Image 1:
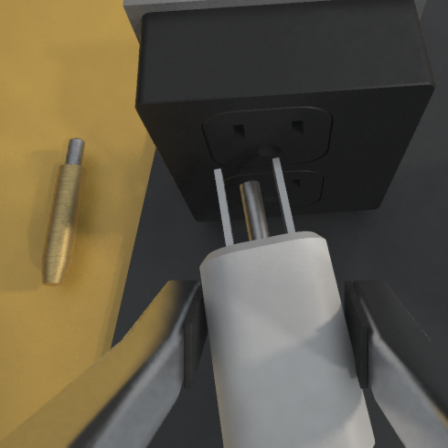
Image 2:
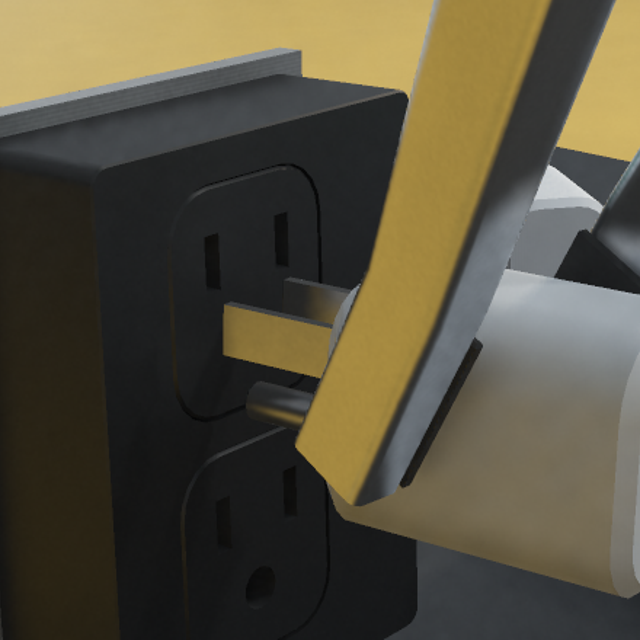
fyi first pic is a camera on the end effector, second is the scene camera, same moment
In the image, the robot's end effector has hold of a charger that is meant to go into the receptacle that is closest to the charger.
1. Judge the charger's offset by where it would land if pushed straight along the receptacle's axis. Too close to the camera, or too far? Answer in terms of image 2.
Too close.

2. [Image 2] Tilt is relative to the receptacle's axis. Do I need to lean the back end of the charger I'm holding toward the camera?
Yes.

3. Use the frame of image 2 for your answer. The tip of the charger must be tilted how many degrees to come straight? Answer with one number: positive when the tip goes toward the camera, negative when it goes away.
-8°

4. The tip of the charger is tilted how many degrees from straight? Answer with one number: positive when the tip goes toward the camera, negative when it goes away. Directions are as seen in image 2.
+8°

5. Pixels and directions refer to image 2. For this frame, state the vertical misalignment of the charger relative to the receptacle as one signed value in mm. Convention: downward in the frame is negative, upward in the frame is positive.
-7.4 mm
